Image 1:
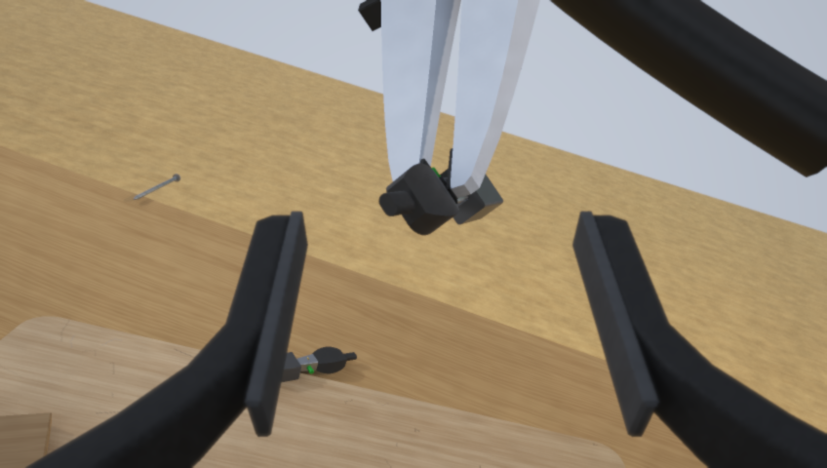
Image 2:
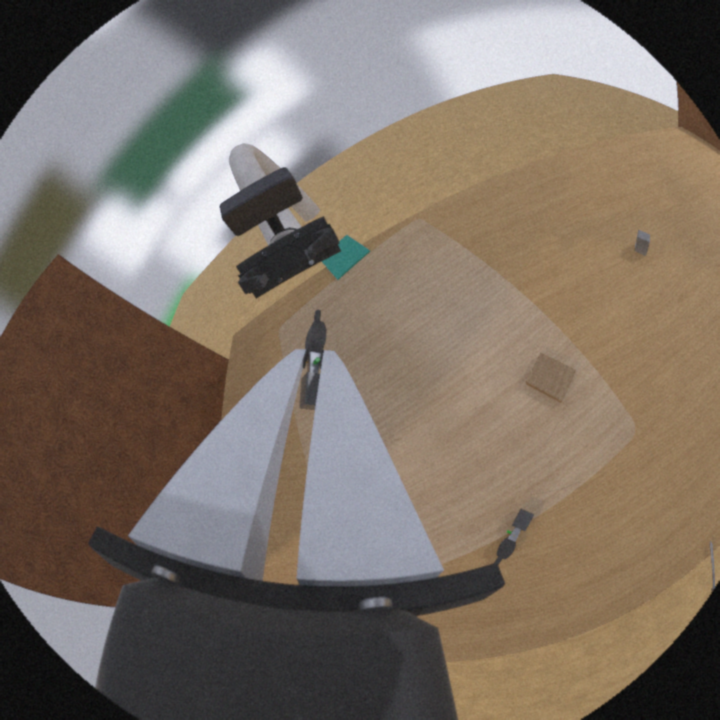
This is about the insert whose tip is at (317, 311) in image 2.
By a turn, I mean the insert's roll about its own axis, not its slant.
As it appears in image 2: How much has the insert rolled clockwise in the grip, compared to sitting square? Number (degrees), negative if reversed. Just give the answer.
19
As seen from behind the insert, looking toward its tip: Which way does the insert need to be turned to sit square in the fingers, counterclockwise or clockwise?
Counterclockwise
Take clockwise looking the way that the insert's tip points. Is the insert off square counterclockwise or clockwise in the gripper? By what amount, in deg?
Clockwise, 19°
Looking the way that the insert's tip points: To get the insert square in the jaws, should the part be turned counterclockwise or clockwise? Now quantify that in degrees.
Counterclockwise, 19°
